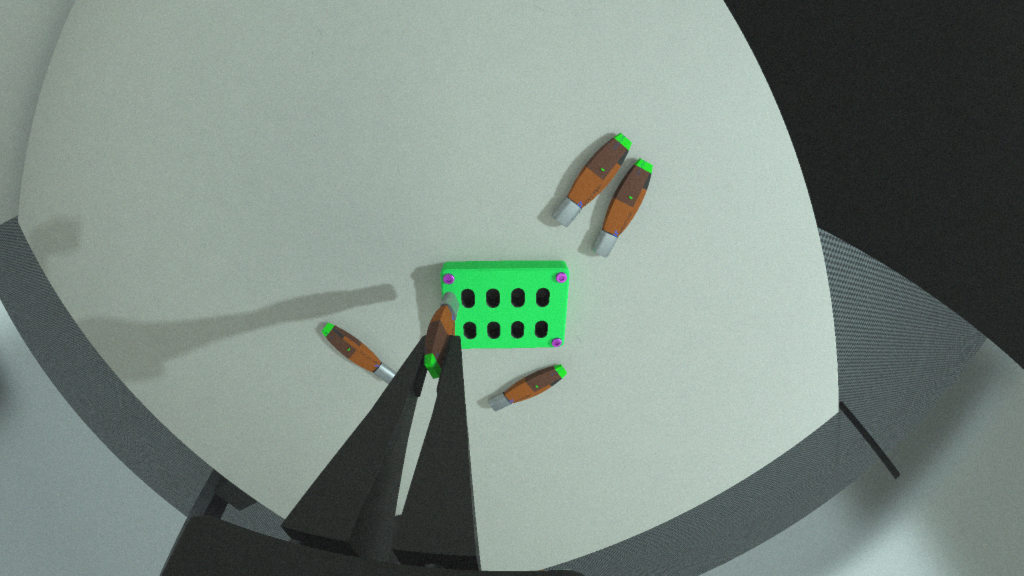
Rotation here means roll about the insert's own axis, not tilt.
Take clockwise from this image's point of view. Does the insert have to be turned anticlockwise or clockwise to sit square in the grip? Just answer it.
clockwise

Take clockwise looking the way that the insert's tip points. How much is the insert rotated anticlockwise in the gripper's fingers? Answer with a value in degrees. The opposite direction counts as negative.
19

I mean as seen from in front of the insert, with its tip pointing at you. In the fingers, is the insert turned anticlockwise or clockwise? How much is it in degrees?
19 degrees clockwise

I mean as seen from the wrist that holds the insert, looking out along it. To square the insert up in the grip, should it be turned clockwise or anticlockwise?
clockwise
